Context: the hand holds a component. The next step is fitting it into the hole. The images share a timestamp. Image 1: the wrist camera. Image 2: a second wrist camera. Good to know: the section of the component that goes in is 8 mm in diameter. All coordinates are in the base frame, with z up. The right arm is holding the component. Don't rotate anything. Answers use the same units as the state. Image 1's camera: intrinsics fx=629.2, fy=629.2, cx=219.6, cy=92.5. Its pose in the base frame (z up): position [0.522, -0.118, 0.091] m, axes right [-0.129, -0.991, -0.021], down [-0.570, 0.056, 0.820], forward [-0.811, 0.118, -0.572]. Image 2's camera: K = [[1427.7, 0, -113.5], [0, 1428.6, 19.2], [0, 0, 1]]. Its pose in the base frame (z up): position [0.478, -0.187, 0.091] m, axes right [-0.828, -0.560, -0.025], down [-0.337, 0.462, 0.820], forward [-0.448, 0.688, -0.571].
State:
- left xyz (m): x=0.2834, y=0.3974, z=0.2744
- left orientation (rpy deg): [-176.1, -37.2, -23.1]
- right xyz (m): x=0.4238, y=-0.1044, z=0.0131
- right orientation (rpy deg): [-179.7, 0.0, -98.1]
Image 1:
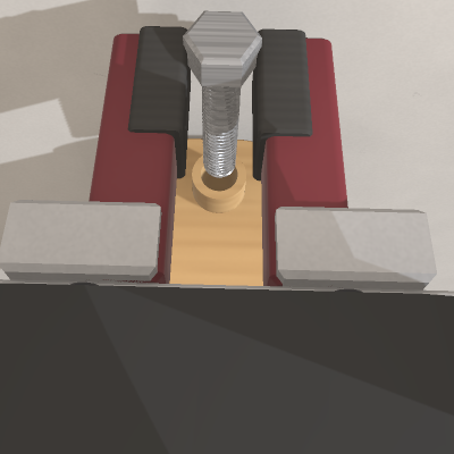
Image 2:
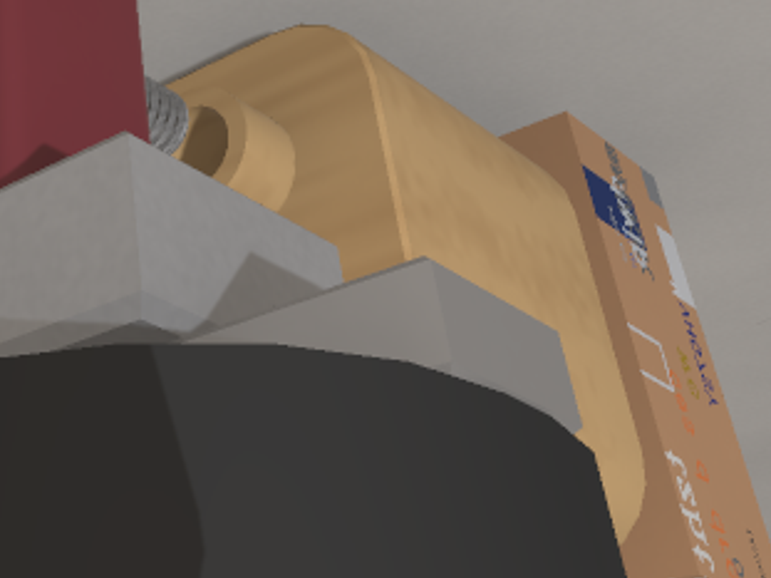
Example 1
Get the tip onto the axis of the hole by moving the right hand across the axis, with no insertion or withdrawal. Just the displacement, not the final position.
x=0.0000, y=0.0000, z=0.0002
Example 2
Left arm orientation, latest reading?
[-176.1, -37.2, -23.1]
